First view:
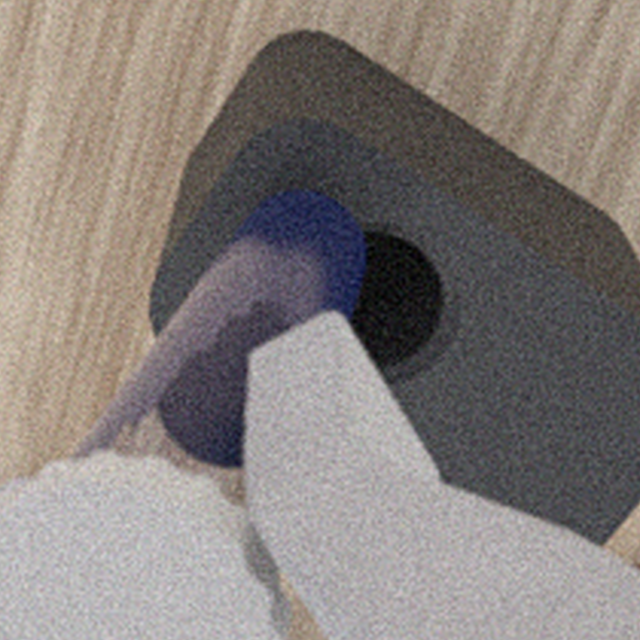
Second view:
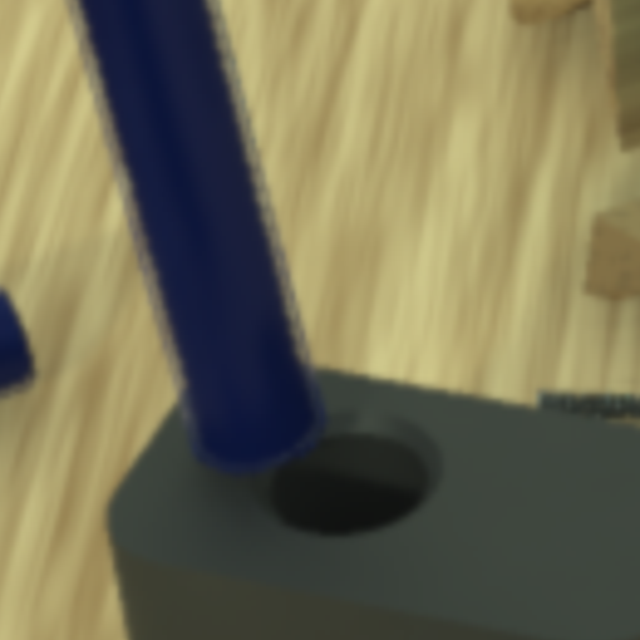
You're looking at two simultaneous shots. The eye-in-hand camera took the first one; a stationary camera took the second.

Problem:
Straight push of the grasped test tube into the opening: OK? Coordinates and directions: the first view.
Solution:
Not yet. Swing the grasped test tube's tail end 5° right and 8° away from the camera, pivoting on its tip. Shift the grasped test tube 8.5 mm right and 8.0 mm away from the camera. Then push it straight in.
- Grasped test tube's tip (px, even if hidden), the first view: (301, 252)
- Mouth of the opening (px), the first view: (371, 306)
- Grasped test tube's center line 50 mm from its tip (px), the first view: (251, 355)
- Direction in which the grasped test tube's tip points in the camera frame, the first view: [0.11, -0.24, 0.96]
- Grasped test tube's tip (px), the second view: (260, 438)
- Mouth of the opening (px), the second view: (347, 472)
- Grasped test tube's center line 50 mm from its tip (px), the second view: (164, 78)
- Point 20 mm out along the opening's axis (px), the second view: (330, 342)
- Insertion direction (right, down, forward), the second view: [-0.02, 0.79, 0.61]
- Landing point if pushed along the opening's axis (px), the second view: (262, 446)
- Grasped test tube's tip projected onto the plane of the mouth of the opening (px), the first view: (301, 249)
